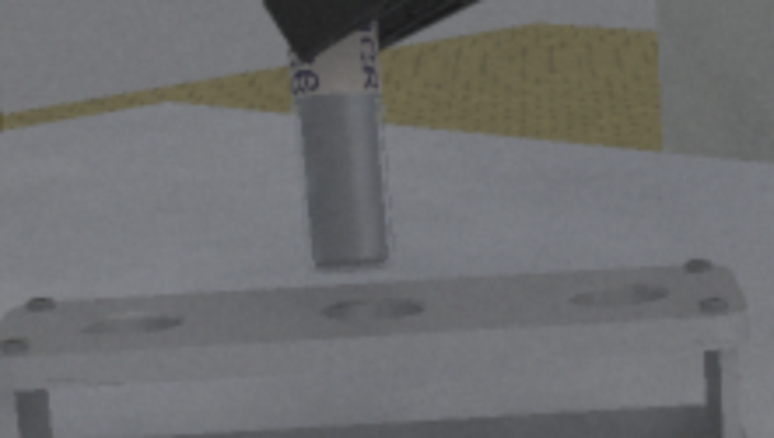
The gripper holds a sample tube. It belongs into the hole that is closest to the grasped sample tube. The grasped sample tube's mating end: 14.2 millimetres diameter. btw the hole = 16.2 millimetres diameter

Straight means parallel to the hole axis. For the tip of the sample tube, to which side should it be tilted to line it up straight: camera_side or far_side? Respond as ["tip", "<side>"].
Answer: ["tip", "far_side"]
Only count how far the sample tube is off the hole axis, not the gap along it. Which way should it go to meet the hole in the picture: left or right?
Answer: Right
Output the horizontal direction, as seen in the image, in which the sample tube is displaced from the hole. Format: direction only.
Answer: left
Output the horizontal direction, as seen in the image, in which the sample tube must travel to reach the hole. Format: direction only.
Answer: right
